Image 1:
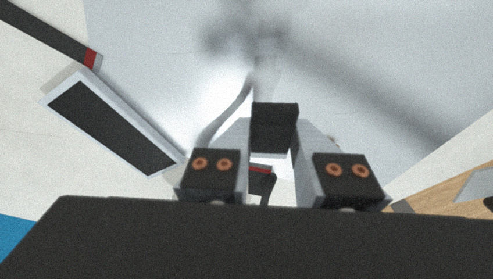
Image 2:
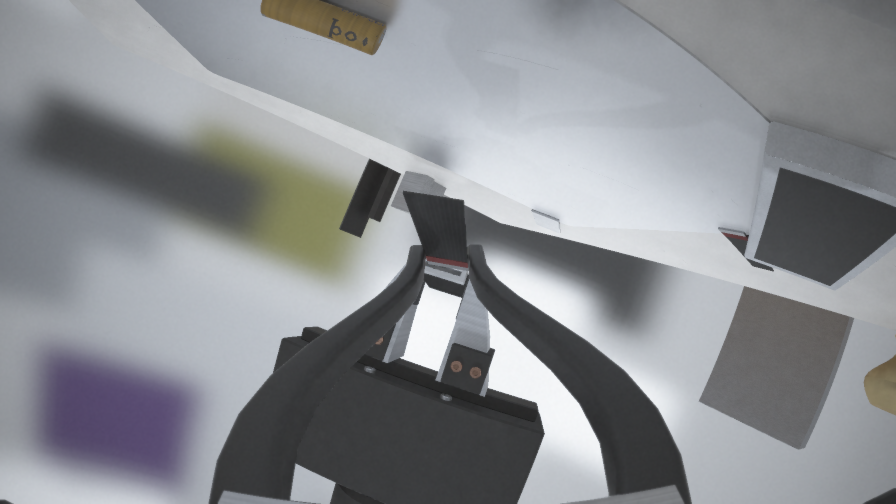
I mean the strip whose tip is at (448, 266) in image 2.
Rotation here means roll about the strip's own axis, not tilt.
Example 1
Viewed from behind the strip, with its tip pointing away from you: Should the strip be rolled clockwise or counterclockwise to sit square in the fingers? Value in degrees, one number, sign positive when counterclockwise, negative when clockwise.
12
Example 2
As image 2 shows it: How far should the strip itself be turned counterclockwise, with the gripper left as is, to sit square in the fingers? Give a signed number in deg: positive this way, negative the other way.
12
